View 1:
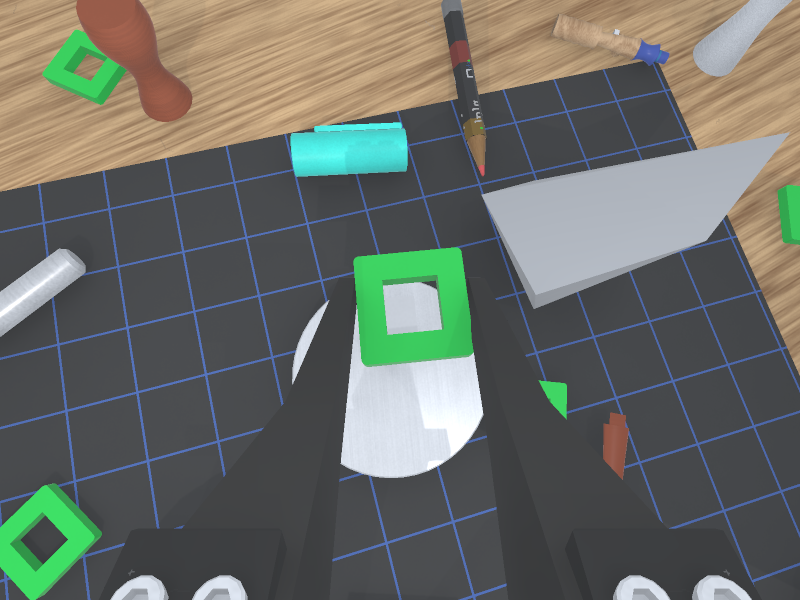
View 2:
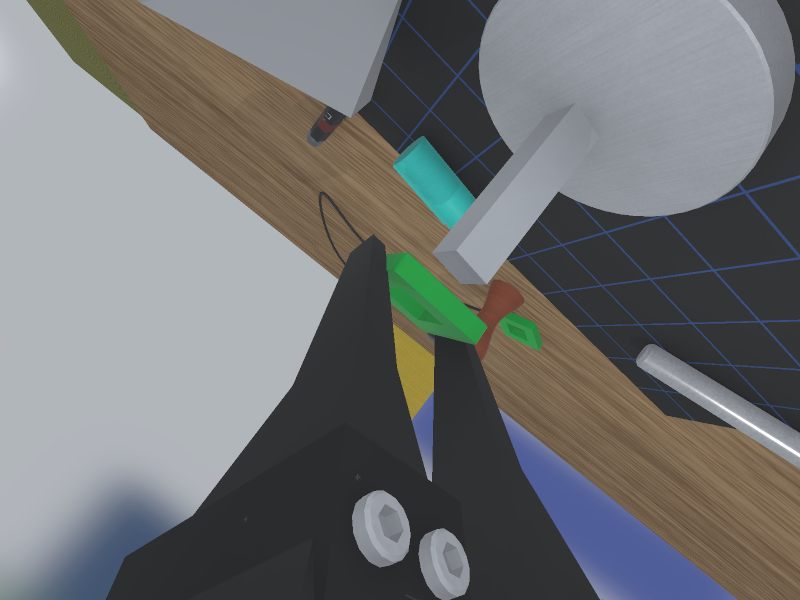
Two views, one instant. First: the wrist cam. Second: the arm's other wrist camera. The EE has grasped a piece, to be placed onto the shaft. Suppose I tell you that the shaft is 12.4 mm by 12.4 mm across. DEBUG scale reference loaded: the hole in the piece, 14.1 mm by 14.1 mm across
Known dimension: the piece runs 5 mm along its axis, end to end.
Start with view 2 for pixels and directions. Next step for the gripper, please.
Swing the piece's back end 3° to the left and 2° nearer to the camera, pivoting on its leading end. Move the piece 3.8 mm to the right and 1.5 mm further from the camera. Then slide it straight on.
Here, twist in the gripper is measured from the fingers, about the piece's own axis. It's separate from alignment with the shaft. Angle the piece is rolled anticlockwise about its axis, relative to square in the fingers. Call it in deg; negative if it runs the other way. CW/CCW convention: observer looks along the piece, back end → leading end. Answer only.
6
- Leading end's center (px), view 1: (412, 309)
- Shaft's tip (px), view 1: (394, 318)
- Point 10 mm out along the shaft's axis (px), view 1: (396, 311)
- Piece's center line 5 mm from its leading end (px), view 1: (412, 304)
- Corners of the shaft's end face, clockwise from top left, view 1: (370, 299), (413, 295), (418, 338), (374, 342)
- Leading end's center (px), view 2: (422, 289)
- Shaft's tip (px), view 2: (458, 268)
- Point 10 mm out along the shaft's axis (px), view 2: (435, 296)
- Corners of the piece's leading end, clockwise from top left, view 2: (363, 255), (407, 251), (490, 327), (434, 317)
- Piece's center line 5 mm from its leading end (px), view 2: (411, 304)
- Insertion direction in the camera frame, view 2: [0.61, -0.75, 0.25]
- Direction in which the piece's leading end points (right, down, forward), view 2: [0.58, -0.79, 0.21]
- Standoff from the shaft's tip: 11.0 mm
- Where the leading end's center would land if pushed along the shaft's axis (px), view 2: (448, 257)
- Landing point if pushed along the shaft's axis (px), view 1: (408, 317)
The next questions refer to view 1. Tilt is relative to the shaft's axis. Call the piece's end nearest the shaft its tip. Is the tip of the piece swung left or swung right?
It's swung right.
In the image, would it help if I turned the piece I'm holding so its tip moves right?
No
